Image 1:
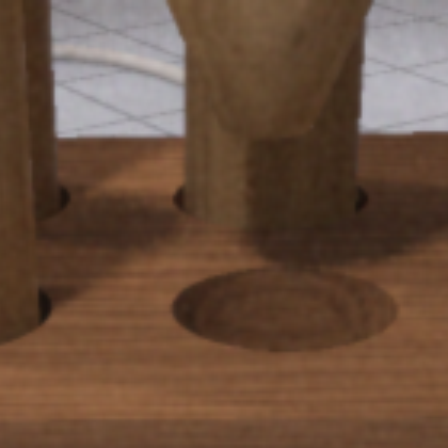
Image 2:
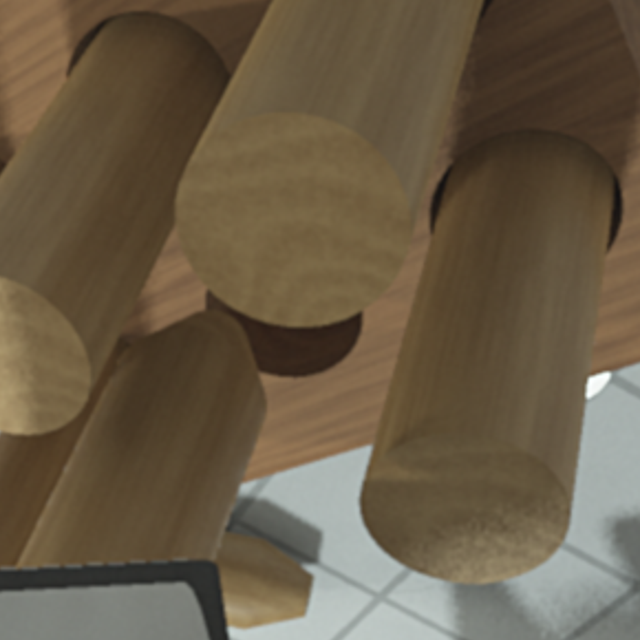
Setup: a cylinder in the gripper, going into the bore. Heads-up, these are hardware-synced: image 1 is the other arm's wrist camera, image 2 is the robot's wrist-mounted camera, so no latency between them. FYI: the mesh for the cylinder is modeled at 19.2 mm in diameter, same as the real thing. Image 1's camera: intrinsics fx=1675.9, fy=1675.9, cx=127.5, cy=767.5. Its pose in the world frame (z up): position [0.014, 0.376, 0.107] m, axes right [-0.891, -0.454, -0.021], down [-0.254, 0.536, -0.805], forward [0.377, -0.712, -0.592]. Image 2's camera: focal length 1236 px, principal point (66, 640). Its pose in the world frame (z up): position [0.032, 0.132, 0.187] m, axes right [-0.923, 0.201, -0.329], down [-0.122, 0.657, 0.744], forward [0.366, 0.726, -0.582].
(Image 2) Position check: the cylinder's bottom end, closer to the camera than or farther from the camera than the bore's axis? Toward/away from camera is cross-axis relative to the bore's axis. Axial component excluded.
Closer
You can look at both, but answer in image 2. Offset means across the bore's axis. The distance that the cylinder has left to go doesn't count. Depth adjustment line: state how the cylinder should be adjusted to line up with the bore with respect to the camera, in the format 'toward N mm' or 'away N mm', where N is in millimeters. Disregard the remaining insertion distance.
away 3.6 mm
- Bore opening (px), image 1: (284, 307)
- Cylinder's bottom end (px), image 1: (266, 125)
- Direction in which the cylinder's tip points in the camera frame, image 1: [0.02, 0.81, 0.59]
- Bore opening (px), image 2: (282, 312)
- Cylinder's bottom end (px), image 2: (213, 339)
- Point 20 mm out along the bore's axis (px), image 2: (246, 406)
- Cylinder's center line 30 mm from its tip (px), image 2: (144, 500)
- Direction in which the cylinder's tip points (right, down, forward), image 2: [0.33, -0.74, 0.58]
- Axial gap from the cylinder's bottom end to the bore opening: 14.8 mm
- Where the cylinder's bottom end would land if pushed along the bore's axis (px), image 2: (242, 272)
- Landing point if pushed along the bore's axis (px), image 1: (262, 278)
